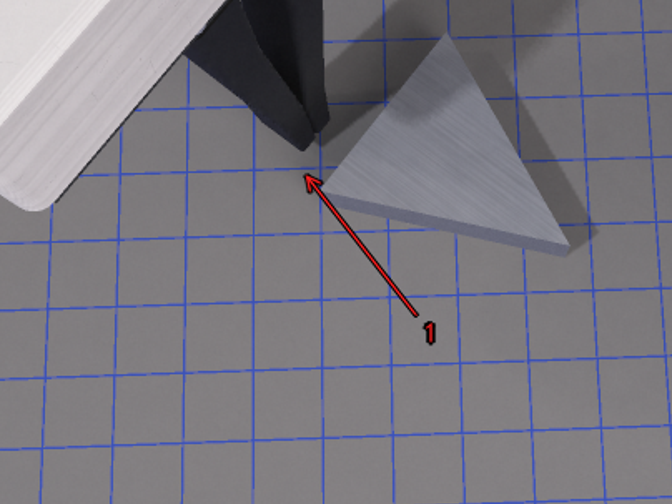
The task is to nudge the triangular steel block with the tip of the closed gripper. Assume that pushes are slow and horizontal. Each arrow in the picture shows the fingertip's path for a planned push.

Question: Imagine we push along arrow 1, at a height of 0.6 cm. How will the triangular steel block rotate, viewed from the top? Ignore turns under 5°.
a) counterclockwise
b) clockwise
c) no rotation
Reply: b
